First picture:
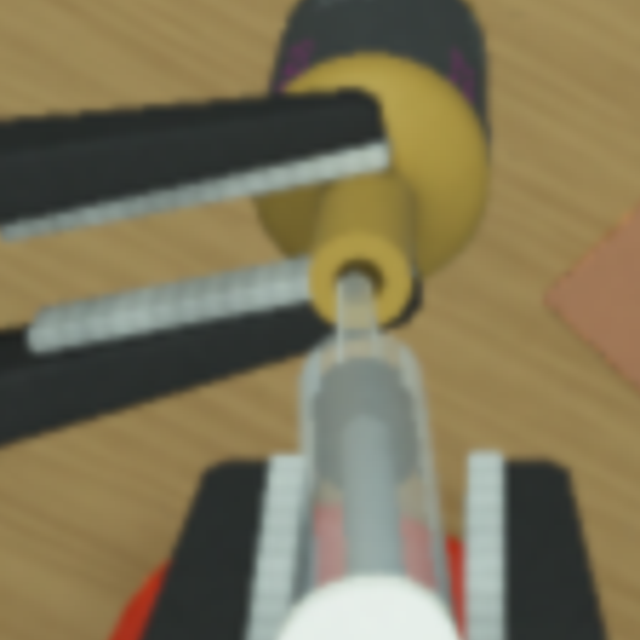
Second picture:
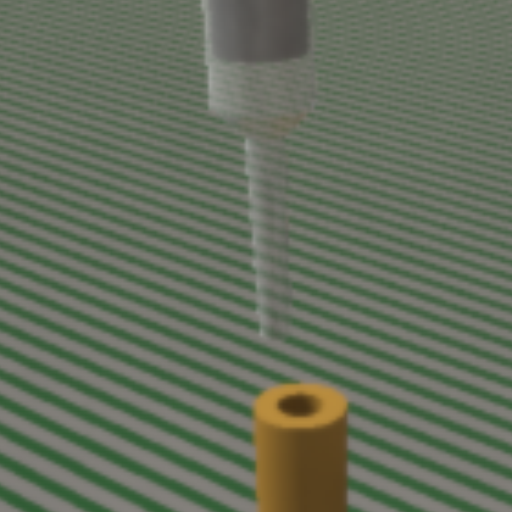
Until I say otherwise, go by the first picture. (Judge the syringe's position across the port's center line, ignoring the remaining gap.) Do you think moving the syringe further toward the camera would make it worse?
Yes
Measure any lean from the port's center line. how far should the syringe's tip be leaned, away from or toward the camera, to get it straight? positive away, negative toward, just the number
-3°
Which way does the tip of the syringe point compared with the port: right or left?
Left
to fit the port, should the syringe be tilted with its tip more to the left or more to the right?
right
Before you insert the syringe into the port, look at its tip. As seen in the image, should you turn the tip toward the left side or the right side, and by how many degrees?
The right side, 4 degrees
